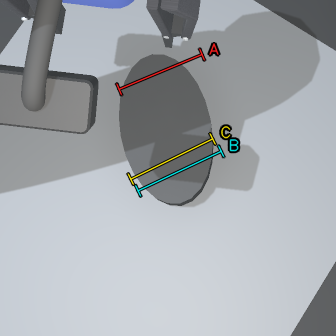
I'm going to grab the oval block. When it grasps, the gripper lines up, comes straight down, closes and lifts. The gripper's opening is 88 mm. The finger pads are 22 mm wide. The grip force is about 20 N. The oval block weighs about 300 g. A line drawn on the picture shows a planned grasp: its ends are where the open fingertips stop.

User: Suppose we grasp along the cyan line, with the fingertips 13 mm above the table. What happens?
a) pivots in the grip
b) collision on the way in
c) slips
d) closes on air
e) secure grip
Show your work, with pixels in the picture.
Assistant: Open fingertips: (138, 190) and (221, 151)
Way in: clear.
The fingers overlap it by 21 mm from their tips.
Width at the pads: 78 mm
Once gripped, the pads press on it about 20° from head-on.
Weight: about 300 g
Center of mass: (167, 130), 41 mm horizontally from the middle of where it's gripped
The pads can hold that.
Answer: e
